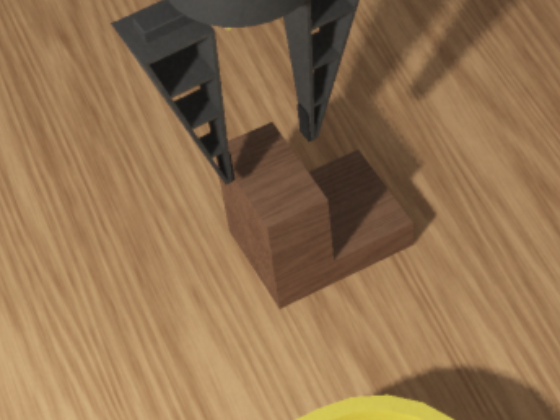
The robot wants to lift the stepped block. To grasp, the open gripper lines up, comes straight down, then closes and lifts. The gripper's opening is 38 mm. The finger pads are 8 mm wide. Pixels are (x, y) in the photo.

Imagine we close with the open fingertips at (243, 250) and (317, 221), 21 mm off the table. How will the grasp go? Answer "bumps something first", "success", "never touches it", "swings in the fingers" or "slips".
success
